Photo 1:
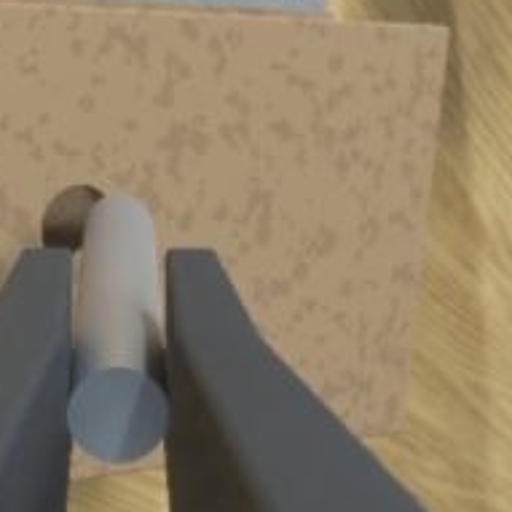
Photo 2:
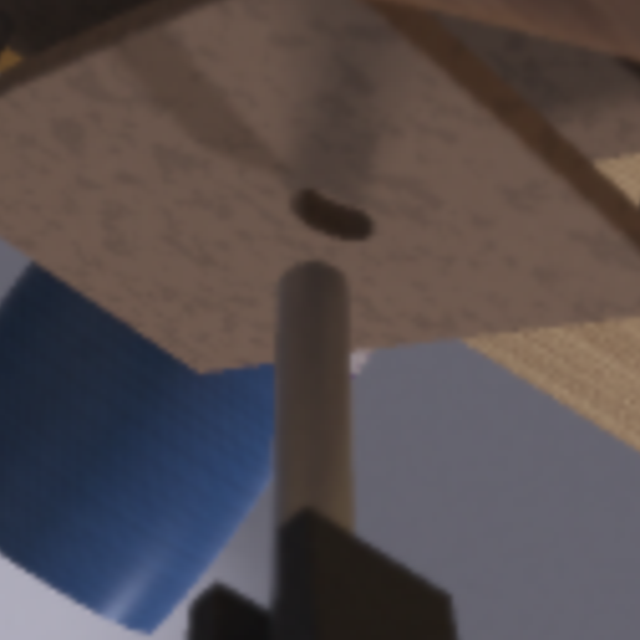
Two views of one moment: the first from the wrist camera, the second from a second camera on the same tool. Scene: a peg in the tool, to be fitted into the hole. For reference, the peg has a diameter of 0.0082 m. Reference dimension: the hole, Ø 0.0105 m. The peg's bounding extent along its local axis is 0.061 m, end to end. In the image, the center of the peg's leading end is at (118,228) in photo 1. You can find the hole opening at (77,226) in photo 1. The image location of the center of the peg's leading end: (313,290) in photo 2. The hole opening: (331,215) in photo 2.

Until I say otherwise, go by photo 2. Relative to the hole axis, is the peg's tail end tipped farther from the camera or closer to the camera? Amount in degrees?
31° closer
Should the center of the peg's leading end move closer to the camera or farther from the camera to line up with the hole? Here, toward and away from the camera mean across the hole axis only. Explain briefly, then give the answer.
Photo 2: tip at (313,290), hole at (331,215)
Photo 1: tip at (118,228), hole at (77,226)
Let g be the gap along the axis, d the offset away from photo 2's camera, and s the offset to the right in photo 2
s ≈ 1.4 mm
In photo 2 it looks 8.6 mm out along the axis: 0.9 g + 0.44 d = 8.6
In photo 1 it looks -1.5 mm across the axis (down is positive): -0.77 d - 0.64 s = -1.5
Solving: g = 9.2 mm, d = 0.8 mm
So: closer
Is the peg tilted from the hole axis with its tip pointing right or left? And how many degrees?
13° left
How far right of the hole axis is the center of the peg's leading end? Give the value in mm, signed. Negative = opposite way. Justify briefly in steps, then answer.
Tip at (313,290), hole at (331,215)
Gap along the axis ≈ 9.2 mm
Pushed straight in, it lands at (341,222)
Its miss has a component of 12.4 px right
Scale that way ≈ 8.77 px/mm
Offset = 12.4 / 8.77 = 1.4 mm
So: 1.4
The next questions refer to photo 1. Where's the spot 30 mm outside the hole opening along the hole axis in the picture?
(225,280)
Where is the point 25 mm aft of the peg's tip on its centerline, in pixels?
(118,288)
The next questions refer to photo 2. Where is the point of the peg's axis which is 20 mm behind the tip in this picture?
(313,408)
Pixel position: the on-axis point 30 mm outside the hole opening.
(234,447)
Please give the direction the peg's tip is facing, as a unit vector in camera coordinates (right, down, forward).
[-0.01, -0.75, 0.66]
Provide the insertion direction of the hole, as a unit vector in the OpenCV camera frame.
[0.35, -0.91, 0.24]
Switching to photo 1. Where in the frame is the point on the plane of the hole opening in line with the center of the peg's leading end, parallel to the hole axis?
(77,213)
